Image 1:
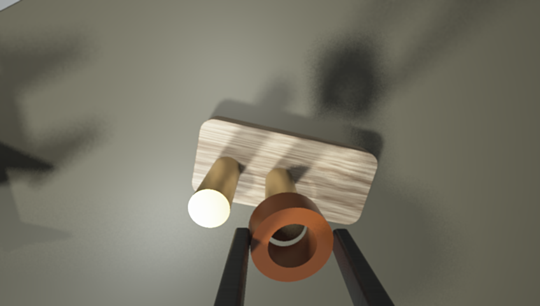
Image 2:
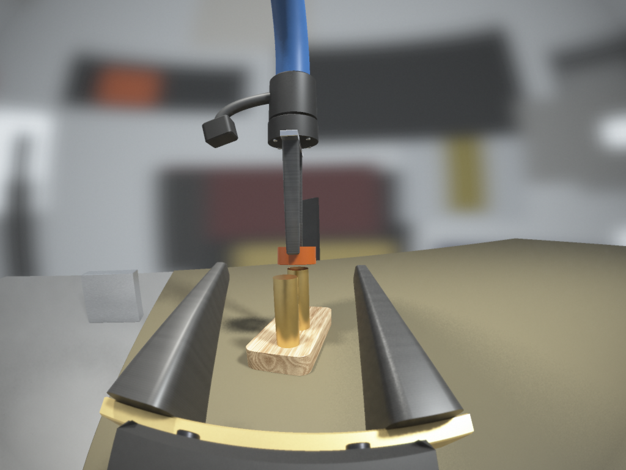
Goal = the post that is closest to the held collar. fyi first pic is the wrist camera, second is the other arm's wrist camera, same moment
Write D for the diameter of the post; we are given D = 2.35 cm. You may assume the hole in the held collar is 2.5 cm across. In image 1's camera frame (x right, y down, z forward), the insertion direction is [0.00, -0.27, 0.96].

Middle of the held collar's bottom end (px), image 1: [285, 226]
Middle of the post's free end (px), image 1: [284, 223]
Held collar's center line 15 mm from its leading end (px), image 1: [291, 241]
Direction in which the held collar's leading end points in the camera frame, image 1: [-0.12, -0.27, 0.95]
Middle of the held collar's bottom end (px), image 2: [296, 264]
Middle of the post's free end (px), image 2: [297, 268]
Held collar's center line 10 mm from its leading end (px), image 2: [296, 255]
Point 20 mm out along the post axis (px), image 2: [297, 250]
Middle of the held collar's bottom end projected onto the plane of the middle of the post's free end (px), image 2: [296, 268]
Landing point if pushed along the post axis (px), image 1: [285, 222]
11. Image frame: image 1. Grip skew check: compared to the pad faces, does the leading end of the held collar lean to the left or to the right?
Left
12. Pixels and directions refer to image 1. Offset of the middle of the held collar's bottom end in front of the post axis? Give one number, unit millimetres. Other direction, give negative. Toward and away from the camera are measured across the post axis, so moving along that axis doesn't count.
0.9
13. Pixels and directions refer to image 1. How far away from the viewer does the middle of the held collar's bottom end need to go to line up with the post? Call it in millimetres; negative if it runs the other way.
0.9
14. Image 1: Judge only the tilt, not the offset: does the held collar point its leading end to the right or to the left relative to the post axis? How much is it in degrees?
Left, 7°
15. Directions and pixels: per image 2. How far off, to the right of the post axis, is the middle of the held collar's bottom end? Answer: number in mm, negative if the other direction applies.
-1.0
